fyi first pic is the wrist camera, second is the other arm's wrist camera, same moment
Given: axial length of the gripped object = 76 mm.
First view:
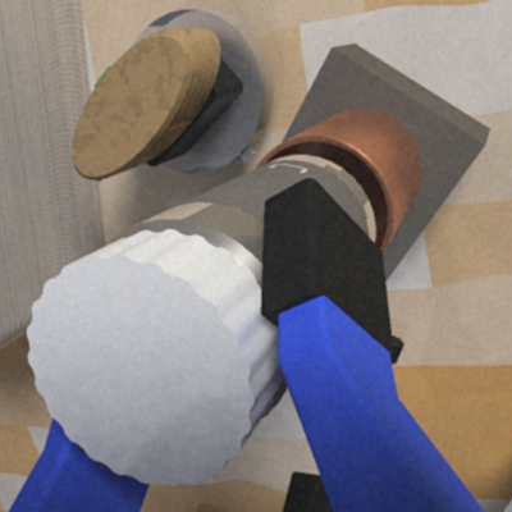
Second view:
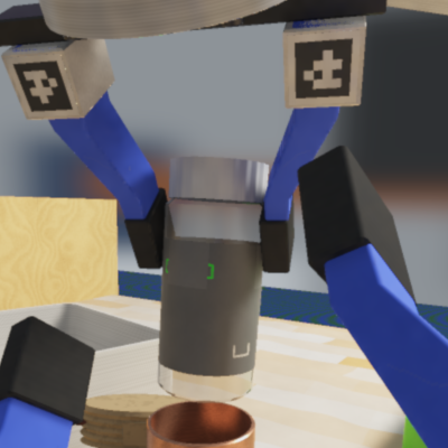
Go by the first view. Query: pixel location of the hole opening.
(315, 214)

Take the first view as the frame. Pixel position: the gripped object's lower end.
(304, 227)

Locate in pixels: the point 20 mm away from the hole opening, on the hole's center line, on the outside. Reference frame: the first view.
(290, 239)

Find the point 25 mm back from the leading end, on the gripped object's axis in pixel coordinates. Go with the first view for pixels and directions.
(269, 259)

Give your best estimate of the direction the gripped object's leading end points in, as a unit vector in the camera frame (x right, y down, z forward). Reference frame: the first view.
[0.33, -0.36, 0.87]

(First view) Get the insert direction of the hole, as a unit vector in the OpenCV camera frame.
[0.35, -0.40, 0.85]

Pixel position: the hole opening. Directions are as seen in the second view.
(201, 420)

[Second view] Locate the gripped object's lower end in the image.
(204, 387)

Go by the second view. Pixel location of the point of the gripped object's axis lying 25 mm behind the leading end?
(209, 317)

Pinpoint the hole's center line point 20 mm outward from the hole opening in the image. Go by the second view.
(201, 366)

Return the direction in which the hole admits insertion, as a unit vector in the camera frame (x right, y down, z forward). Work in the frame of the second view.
[-0.02, 0.98, 0.19]

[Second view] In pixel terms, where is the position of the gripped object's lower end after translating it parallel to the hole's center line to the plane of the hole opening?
(204, 421)

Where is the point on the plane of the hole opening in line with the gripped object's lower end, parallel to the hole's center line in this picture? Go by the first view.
(319, 212)

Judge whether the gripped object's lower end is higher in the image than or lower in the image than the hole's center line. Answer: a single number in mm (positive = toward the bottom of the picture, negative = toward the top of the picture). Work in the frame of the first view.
-1

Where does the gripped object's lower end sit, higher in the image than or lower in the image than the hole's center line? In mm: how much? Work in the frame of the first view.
1 mm higher

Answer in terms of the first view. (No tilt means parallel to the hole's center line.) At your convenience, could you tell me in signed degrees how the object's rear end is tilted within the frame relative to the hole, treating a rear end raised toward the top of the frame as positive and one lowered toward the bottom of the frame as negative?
+3°

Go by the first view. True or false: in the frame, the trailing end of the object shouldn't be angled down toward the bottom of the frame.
False

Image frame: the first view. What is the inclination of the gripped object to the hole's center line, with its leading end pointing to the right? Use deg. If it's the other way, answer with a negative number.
-1

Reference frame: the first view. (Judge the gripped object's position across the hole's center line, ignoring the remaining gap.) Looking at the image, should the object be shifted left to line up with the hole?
Yes

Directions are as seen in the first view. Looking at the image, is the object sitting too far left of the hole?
No
